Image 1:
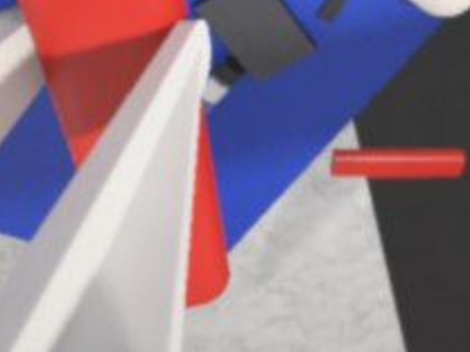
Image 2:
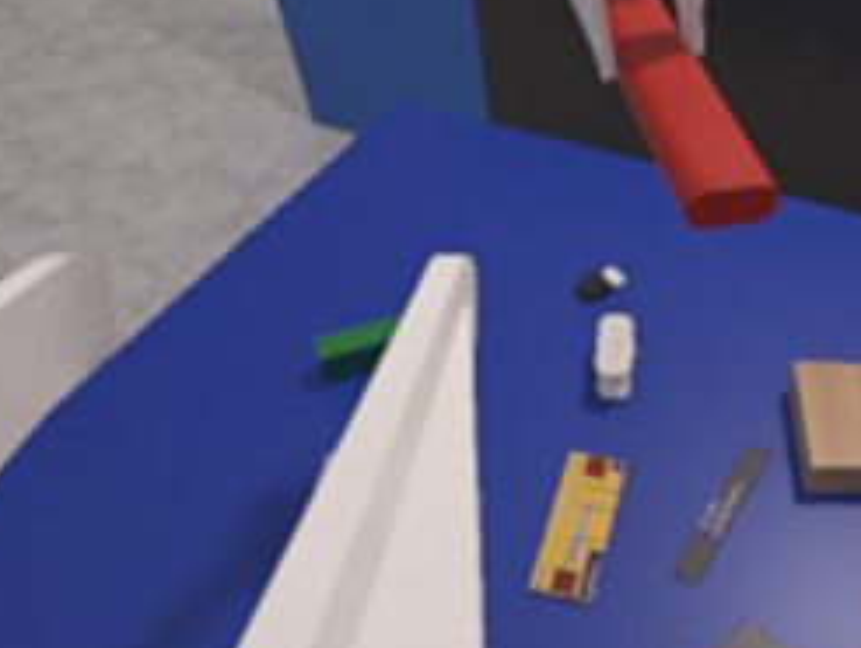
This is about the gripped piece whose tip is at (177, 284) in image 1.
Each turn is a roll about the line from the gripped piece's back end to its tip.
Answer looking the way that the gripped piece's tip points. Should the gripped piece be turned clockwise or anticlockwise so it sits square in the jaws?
clockwise

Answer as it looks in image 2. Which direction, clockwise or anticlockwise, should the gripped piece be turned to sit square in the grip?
anticlockwise

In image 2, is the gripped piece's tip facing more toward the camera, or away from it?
toward
